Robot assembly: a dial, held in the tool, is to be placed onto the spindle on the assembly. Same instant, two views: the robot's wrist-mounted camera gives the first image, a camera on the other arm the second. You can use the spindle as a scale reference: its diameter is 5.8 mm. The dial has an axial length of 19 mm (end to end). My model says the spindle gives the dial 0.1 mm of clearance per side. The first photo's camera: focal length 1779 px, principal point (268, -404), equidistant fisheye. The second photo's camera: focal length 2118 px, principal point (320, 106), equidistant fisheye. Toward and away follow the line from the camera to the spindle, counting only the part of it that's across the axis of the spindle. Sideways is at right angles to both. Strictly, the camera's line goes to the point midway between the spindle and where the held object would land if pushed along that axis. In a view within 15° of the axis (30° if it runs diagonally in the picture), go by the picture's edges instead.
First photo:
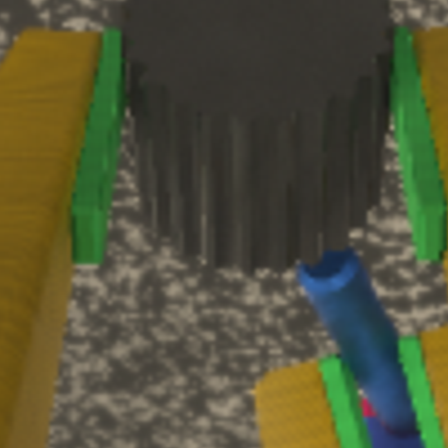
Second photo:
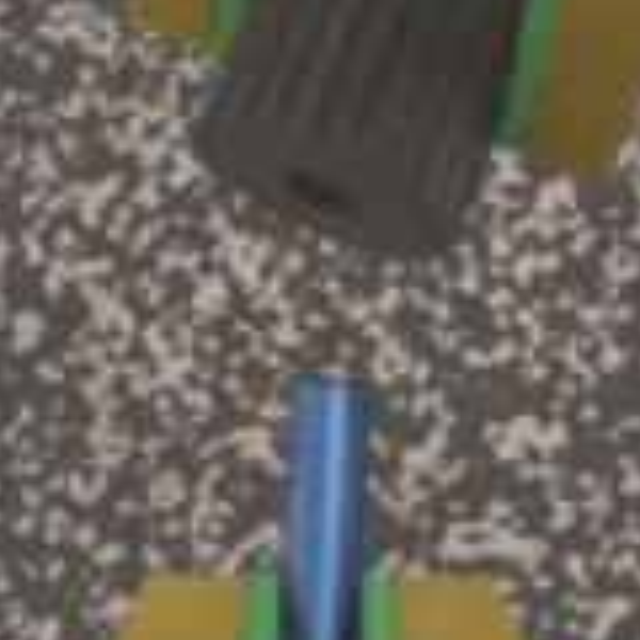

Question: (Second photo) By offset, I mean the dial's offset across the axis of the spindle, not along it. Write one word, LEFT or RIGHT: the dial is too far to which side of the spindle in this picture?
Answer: LEFT

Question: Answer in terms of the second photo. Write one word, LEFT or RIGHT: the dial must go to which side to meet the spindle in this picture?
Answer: RIGHT

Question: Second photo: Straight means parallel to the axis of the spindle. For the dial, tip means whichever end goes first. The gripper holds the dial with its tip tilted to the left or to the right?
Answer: The tip is tilted to the left.
